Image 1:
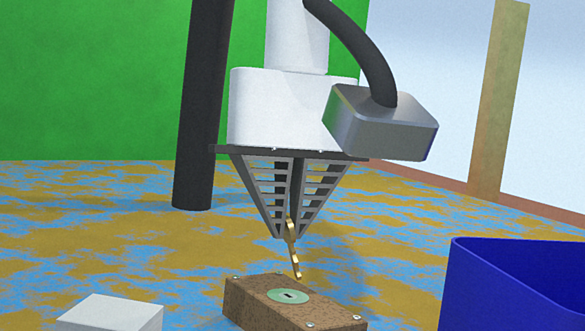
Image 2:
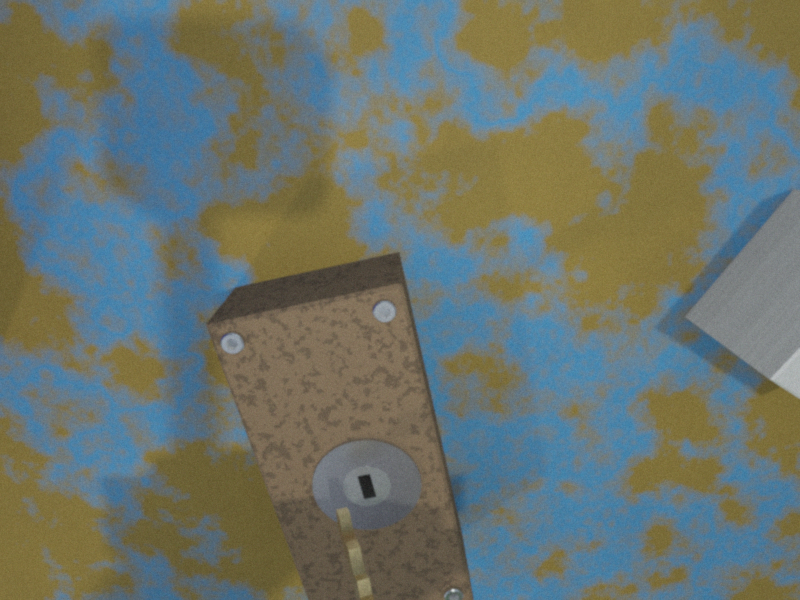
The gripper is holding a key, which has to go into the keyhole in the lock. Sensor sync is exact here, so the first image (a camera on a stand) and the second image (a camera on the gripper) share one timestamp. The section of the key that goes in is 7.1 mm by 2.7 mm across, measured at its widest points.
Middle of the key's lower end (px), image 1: (299, 280)
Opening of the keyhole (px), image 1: (287, 295)
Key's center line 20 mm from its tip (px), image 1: (292, 252)
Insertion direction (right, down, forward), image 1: [-0.11, 0.98, 0.16]
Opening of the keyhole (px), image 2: (366, 486)
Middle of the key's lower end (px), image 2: (341, 511)
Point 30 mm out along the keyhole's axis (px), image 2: (362, 577)
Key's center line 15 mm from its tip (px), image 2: (356, 564)
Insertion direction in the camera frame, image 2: [-0.02, -0.35, 0.94]
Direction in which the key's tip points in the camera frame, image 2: [-0.31, -0.49, 0.81]
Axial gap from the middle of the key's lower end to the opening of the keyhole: 12.2 mm
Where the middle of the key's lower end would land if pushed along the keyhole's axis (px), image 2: (344, 479)
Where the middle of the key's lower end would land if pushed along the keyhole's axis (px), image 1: (297, 296)
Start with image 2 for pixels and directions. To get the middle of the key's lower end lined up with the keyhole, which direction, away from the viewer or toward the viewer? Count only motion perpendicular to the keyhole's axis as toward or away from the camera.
Away
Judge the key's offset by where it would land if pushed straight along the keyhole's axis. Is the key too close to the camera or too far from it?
Too close
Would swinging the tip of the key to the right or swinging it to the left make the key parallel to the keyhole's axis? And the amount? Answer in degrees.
Right, 18°
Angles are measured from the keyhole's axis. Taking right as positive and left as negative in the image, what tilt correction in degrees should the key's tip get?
18°
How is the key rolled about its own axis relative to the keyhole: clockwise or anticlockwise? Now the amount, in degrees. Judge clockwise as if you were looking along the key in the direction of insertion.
Clockwise, 13°
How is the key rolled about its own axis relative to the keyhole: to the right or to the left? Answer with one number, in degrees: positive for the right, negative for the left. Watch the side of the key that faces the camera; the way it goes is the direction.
13
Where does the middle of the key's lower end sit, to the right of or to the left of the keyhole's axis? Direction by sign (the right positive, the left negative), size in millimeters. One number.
-6.1
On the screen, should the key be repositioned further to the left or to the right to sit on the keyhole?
It should be repositioned further to the right.
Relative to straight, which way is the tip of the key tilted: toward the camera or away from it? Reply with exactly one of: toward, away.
toward
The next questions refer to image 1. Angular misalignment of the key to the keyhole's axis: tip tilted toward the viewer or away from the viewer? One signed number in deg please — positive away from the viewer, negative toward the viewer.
-2
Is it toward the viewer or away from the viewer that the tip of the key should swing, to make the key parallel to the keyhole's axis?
Away
